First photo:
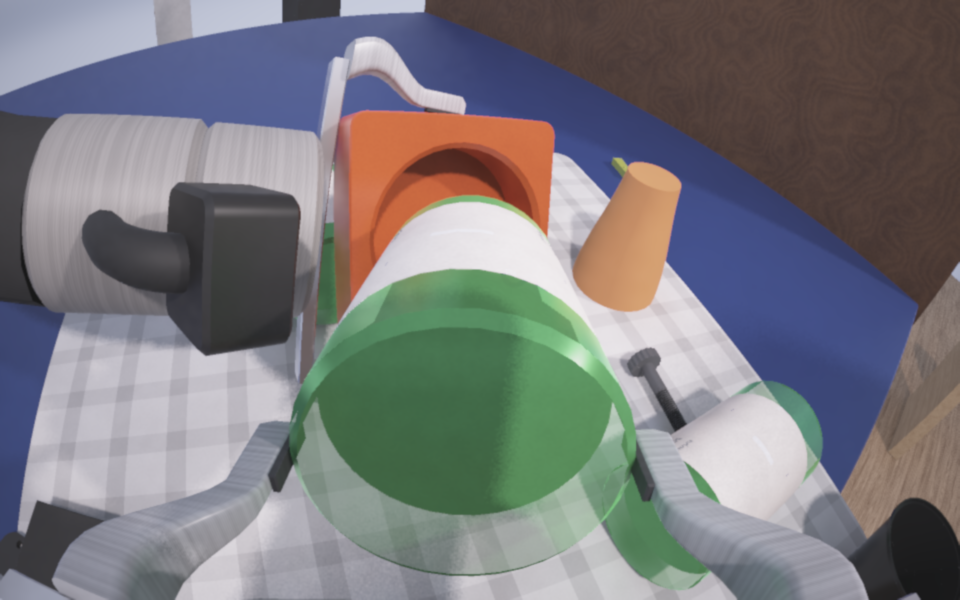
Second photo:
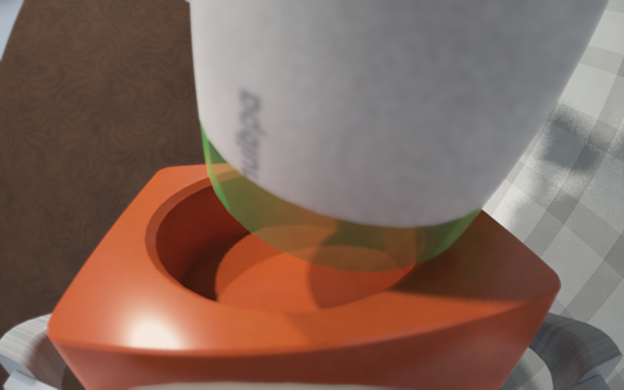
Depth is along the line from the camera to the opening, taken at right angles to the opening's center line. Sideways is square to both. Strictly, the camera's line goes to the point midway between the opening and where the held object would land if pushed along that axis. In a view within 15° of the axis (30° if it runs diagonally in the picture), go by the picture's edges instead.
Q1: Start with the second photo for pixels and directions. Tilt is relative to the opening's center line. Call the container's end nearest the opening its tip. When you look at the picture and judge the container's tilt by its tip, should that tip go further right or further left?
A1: The tip should go further right.

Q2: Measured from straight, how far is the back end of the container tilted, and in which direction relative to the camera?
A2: 25.3°, toward the camera

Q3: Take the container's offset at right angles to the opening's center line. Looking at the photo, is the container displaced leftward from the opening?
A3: No

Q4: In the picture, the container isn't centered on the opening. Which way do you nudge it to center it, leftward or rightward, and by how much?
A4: Leftward, 12.8 mm

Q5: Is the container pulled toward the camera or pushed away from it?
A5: pulled

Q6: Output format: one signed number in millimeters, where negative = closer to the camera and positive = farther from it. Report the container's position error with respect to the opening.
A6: -0.7

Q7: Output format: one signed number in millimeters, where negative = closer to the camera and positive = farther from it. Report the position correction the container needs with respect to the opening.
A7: 0.7
